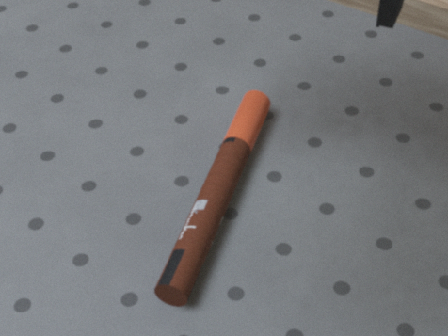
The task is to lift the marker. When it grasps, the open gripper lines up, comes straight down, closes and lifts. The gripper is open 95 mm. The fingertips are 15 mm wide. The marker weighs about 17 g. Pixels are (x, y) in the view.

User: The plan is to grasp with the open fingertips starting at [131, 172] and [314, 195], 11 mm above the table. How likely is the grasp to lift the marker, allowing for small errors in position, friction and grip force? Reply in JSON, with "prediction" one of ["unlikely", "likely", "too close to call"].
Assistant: {"prediction": "too close to call"}
